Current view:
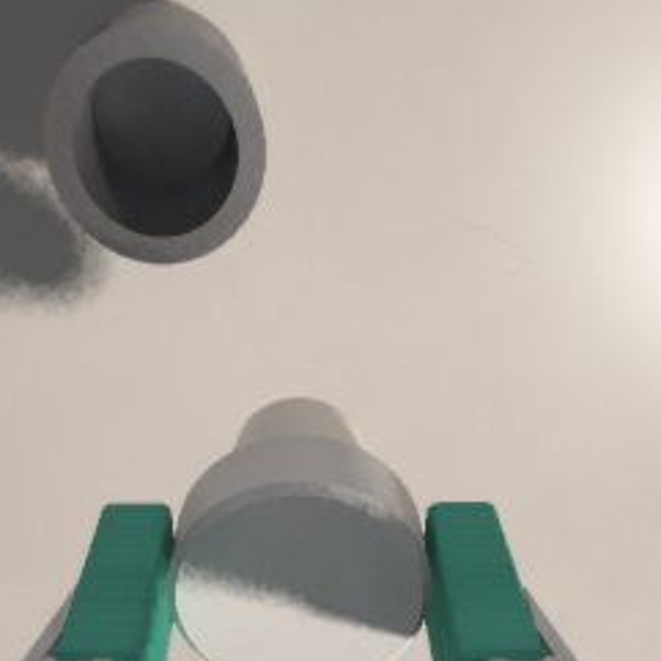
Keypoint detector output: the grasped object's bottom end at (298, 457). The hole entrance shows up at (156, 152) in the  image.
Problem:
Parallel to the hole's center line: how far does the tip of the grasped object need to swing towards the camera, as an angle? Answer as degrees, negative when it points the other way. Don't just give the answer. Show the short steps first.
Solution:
If it were straight, the grasped object would be seen about 30° from end-on
It's seen about 29° from end-on
Its rear end leans 30 - 29 = 1° towards the camera, so its tip points away from the camera
=> 1
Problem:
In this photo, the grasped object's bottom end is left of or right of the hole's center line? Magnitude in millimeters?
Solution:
Right, 13.7 mm
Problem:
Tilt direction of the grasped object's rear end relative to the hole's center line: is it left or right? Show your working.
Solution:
Tip at (298, 457)
20 mm back along its center line: (299, 545)
If it were straight, that would be at (316, 545)
The difference has a component of 17.6 px left
At about 9.03 px/mm, that's 17.6 / 9.03 = 1.9 mm
Its rear end leans asin(1.9 / 20) = 5° that way, so its tip points right
=> Left
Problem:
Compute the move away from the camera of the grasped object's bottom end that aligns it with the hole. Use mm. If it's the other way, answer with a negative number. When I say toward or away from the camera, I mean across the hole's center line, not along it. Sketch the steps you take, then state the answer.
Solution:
Tip at (298, 457), hole at (156, 152)
Gap along the axis ≈ 17.3 mm
Pushed straight in, it lands at (287, 399)
Its miss has a component of 254.8 px away from the camera
Scale that way ≈ 7.59 px/mm
Offset = 254.8 / 7.59 = 33.6 mm
=> -33.6
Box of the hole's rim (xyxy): [73, 57, 238, 237]
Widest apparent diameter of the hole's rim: 183 px
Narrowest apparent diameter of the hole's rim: 162 px
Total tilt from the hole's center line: 6°
